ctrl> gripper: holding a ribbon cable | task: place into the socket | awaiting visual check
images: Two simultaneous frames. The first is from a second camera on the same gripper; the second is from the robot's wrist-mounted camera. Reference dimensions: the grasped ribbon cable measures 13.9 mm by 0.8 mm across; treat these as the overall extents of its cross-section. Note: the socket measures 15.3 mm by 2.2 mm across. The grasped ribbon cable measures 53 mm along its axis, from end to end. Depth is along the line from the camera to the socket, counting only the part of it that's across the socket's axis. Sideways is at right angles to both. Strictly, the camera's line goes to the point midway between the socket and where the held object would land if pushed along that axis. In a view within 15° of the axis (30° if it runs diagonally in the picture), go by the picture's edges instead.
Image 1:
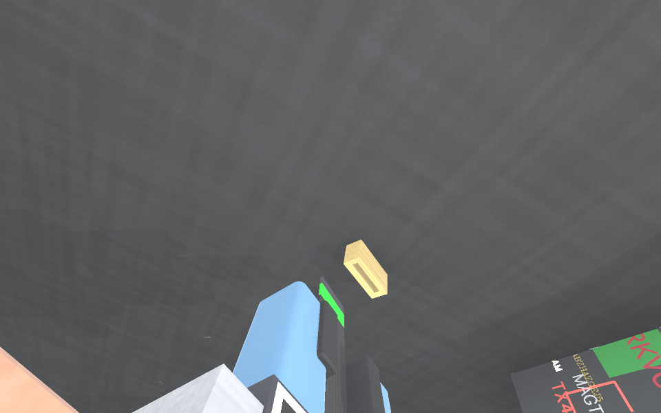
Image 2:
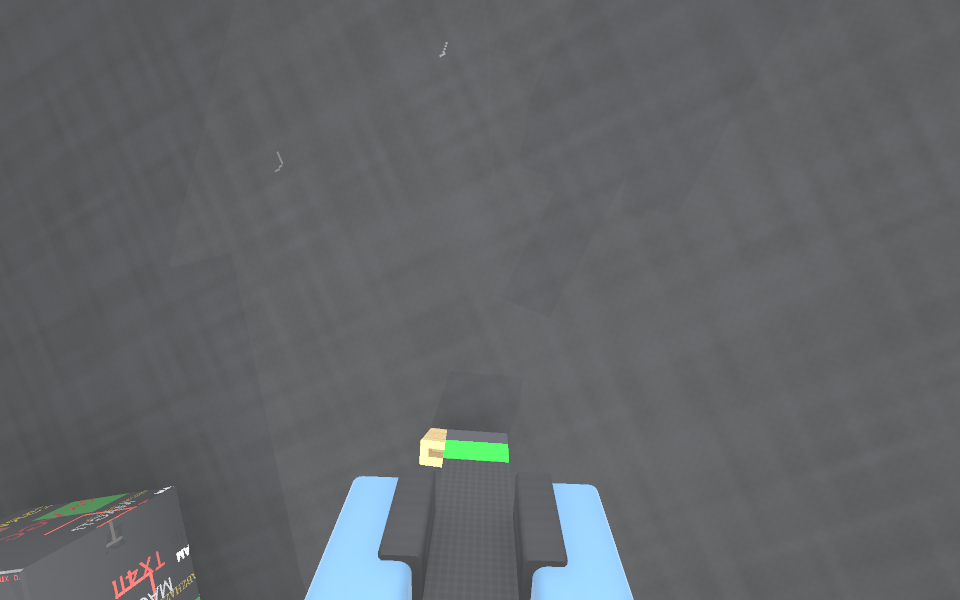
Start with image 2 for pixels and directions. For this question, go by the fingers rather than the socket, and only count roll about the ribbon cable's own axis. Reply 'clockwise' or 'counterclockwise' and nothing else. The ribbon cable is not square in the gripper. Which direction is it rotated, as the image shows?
clockwise
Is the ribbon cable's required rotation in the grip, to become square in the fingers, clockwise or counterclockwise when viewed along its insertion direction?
Counterclockwise
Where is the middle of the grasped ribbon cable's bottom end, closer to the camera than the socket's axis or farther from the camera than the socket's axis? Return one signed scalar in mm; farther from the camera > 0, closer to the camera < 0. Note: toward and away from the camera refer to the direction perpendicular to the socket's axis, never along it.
-10.7
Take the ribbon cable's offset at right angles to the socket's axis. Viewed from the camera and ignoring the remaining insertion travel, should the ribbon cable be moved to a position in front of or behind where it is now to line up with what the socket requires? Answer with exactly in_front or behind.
behind
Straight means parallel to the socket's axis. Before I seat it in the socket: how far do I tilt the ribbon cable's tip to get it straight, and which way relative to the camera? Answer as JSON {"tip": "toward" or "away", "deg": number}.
{"tip": "away", "deg": 10.7}
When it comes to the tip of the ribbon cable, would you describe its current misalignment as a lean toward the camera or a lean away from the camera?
Toward
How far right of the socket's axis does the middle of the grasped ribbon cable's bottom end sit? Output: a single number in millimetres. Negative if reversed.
+1.6
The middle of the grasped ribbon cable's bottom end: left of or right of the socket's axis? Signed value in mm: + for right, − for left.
+1.6
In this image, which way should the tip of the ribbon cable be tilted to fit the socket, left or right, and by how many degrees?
Right, 14.1 degrees
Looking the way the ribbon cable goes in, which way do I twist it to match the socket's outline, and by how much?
Counterclockwise, 2.1°
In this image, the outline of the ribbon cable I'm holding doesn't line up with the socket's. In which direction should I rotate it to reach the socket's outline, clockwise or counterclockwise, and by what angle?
Counterclockwise, 2.1°.
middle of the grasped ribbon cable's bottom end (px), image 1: [332, 292]
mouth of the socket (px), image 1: [365, 278]
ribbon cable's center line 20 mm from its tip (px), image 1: [331, 335]
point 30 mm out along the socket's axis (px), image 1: [359, 362]
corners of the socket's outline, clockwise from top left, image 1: [351, 265], [357, 263], [379, 291], [374, 293]
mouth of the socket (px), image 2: [457, 456]
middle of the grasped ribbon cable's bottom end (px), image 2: [477, 432]
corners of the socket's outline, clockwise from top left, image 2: [428, 448], [487, 455], [487, 464], [427, 457]
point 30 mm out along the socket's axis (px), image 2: [423, 520]
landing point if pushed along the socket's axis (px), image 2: [481, 422]
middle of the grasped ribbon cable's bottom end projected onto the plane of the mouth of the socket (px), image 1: [335, 276]
